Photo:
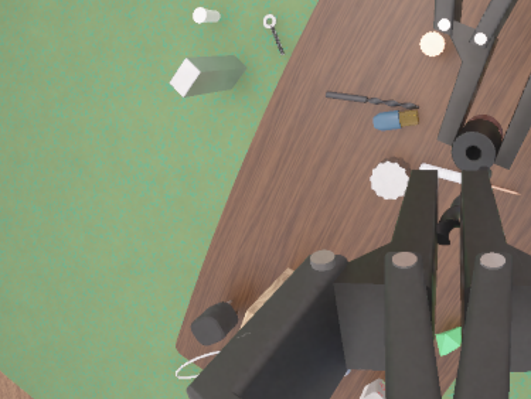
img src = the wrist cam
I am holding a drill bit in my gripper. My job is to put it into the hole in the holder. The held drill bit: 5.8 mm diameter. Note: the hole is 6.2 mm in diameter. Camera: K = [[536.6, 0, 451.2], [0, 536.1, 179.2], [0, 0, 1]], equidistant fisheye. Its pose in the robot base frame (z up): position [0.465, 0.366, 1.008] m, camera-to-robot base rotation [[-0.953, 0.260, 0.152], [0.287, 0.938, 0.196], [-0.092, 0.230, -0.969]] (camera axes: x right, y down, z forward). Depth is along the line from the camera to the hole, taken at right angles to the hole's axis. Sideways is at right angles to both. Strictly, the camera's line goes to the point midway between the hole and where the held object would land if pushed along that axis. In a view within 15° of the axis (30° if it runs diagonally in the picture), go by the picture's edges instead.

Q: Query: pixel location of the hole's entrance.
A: [473, 153]
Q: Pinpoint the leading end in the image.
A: [484, 173]
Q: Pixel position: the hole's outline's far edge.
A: [470, 160]
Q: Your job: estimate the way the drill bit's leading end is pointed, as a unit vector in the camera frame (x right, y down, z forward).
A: [0.19, -0.20, 0.96]
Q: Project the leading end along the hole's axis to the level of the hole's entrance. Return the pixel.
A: [488, 163]
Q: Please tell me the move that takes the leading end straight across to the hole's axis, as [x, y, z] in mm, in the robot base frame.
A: [4.7, -5.5, -0.1]
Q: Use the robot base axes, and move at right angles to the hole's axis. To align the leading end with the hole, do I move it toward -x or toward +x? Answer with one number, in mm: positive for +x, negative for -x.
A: 4.7
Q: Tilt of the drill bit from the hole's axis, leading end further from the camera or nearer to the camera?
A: further
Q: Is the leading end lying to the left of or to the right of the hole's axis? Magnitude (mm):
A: right, 7.1 mm
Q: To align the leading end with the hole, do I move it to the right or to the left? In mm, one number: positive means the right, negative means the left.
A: -7.1
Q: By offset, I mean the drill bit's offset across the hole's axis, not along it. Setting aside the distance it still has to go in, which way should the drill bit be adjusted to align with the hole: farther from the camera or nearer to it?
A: Nearer
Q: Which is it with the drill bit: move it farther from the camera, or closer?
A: Move it closer to the camera, 1.2 mm.
